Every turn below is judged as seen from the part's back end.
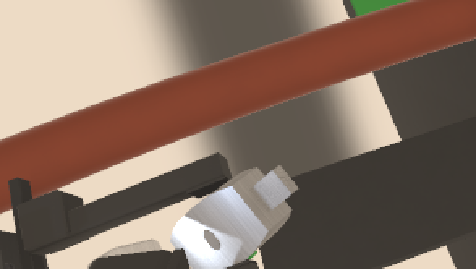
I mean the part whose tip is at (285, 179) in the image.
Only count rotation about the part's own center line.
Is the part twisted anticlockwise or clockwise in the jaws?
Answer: clockwise

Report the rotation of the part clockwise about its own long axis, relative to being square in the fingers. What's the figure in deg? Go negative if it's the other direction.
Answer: 26
